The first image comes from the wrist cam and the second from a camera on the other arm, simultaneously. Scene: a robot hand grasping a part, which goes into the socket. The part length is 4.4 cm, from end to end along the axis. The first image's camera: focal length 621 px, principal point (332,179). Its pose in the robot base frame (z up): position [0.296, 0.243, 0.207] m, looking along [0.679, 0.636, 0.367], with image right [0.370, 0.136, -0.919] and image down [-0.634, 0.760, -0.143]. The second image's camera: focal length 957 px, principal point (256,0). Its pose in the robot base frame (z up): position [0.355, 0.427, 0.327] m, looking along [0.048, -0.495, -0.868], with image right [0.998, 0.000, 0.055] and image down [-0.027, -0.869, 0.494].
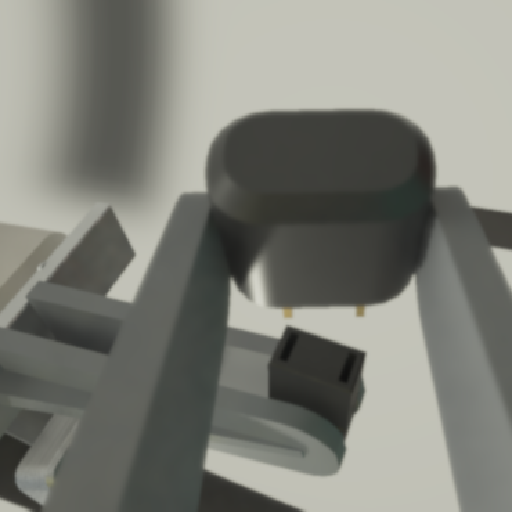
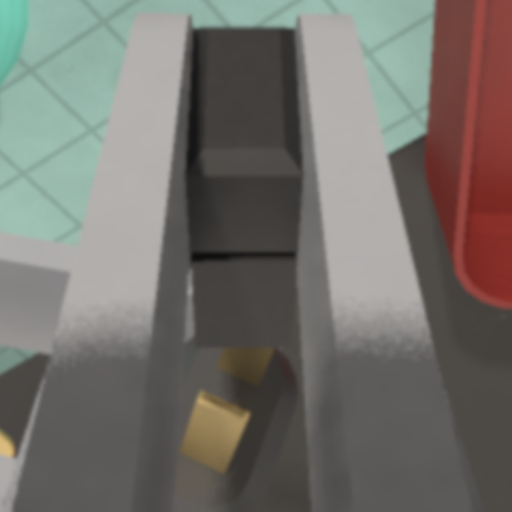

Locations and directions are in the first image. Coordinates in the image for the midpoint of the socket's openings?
(318,357)
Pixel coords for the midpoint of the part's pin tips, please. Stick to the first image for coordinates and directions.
(323,301)
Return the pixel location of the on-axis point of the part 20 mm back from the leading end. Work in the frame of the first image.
(322,246)
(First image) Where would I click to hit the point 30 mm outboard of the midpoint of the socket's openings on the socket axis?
(326,265)
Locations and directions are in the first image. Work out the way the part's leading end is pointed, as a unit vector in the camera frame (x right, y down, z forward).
[0.00, 0.58, 0.81]
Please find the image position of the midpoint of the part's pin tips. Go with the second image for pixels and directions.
(242,359)
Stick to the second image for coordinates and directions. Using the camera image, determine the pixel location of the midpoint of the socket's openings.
(243,273)
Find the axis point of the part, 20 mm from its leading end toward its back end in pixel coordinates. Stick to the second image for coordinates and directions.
(215,430)
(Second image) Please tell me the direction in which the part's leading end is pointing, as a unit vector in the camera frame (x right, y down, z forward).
[0.19, -0.73, -0.65]
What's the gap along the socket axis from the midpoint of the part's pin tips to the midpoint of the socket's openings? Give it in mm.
19.4 mm
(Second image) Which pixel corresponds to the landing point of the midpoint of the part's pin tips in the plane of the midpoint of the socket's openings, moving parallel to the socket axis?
(243,272)
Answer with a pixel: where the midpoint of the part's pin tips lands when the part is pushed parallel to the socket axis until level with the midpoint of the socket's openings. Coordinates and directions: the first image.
(318,357)
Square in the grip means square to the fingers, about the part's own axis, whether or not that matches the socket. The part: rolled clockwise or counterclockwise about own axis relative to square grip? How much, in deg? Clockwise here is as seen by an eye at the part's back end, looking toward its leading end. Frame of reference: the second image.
0 degrees
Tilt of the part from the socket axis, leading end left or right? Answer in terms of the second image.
right
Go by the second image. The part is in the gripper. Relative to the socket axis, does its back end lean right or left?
left
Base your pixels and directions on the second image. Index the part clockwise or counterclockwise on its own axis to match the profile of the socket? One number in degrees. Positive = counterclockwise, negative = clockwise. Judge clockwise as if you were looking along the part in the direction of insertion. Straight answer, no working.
-21
